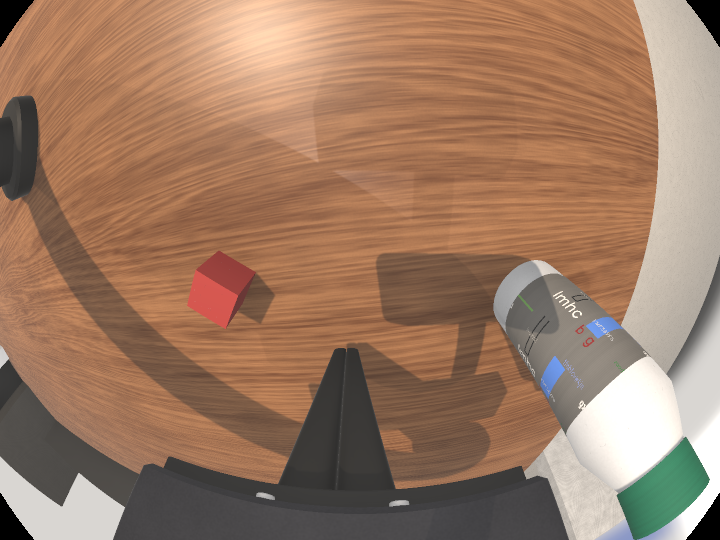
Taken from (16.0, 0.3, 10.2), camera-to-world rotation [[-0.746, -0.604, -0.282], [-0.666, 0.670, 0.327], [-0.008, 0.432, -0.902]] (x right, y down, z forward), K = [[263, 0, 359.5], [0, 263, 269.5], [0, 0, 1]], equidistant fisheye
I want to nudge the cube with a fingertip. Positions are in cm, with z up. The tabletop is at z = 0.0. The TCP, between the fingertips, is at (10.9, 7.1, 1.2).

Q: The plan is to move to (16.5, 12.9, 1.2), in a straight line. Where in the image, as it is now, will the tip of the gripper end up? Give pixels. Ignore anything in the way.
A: (200, 348)

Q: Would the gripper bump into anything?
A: No.

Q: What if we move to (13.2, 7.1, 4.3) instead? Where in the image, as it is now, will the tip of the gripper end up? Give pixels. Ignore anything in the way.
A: (291, 377)

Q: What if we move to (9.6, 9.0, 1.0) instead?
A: (342, 380)
